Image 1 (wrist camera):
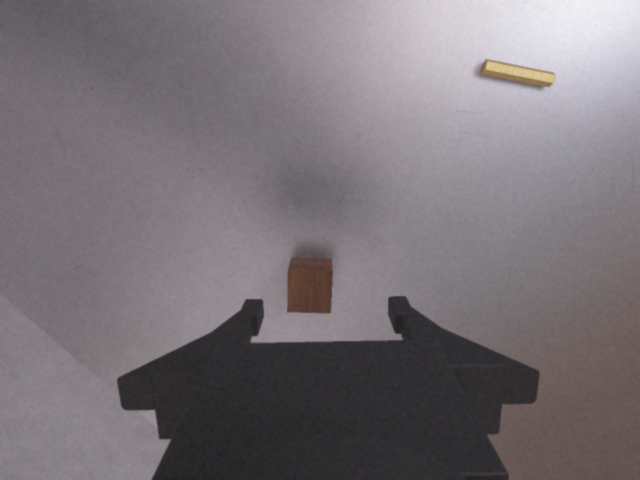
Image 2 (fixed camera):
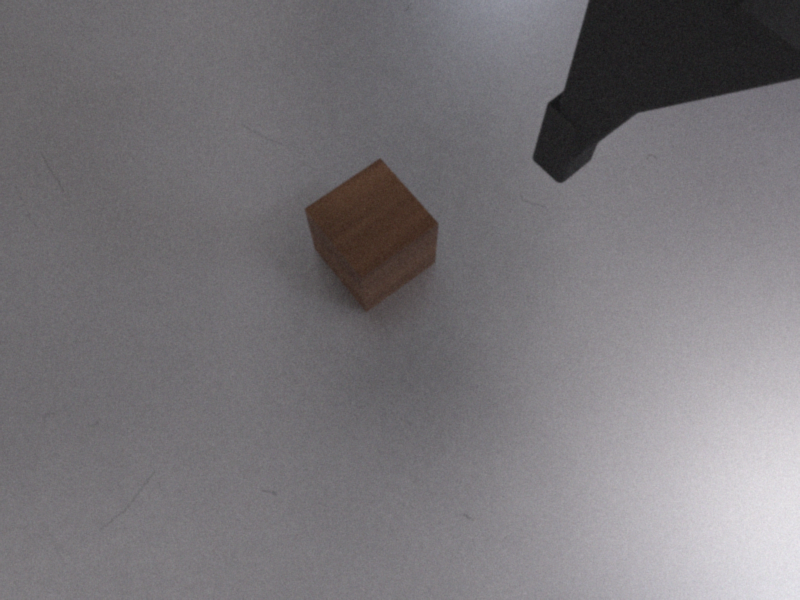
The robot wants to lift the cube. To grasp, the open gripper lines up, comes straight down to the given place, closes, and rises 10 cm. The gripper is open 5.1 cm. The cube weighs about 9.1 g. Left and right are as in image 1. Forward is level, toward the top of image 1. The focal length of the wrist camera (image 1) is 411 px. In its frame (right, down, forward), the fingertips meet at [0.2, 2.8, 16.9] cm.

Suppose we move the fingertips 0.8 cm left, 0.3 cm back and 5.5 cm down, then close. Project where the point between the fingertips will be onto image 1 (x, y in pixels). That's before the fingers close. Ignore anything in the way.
[310, 271]

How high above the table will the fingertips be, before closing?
2.7 cm

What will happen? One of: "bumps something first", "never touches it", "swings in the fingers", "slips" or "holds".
never touches it

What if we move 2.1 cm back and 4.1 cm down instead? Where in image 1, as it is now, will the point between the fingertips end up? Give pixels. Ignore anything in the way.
[324, 311]

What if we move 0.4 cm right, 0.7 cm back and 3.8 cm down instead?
[332, 289]

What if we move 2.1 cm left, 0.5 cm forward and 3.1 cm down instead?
[281, 270]

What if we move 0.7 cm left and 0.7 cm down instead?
[309, 299]
